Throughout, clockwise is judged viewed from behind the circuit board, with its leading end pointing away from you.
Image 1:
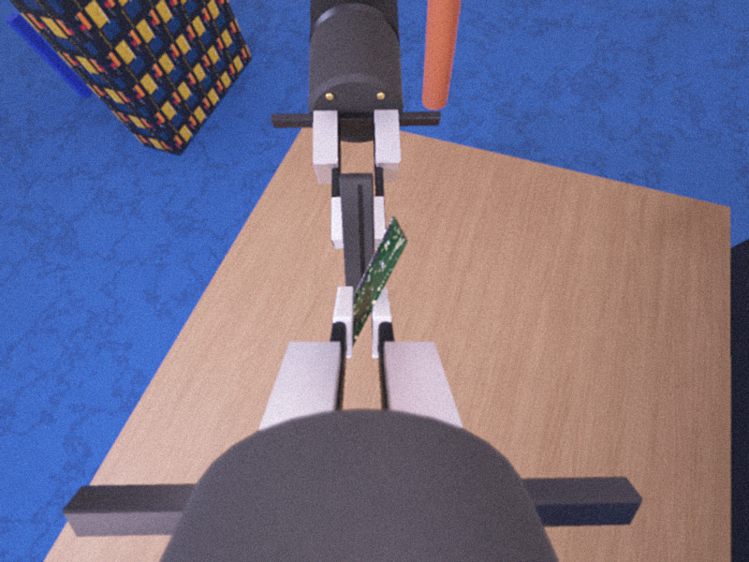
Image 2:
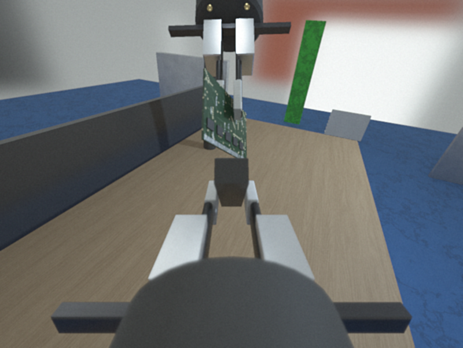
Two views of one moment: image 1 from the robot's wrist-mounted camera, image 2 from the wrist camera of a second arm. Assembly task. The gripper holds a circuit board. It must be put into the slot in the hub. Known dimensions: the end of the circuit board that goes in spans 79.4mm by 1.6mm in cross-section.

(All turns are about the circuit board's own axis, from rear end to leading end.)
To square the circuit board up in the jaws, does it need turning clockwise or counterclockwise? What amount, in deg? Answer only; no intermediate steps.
Counterclockwise, 25°
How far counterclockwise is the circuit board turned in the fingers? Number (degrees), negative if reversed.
-25
